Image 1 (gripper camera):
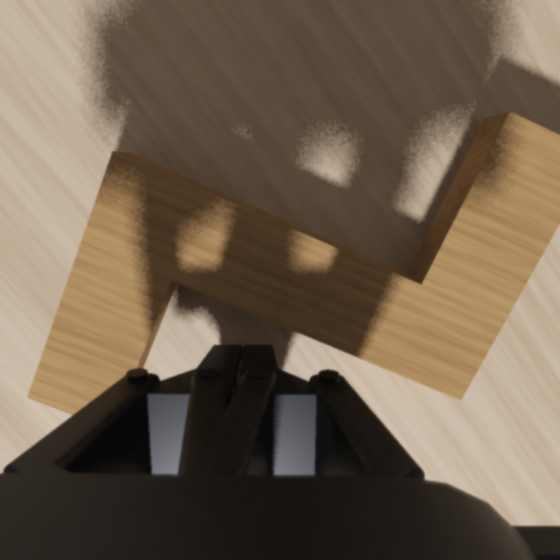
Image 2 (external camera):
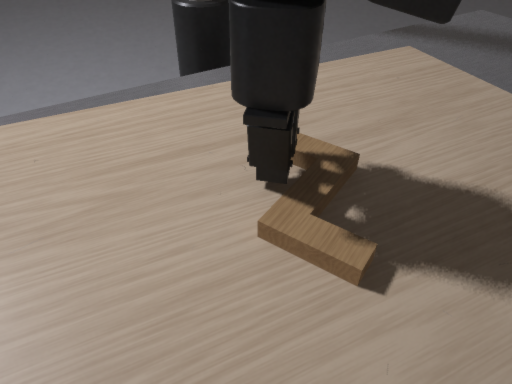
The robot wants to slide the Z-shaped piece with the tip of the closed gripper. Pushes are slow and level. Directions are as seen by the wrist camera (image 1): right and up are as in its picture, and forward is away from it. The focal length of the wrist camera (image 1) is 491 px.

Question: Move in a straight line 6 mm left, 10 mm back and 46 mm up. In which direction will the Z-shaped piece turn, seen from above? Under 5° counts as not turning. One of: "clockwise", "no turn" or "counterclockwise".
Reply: clockwise
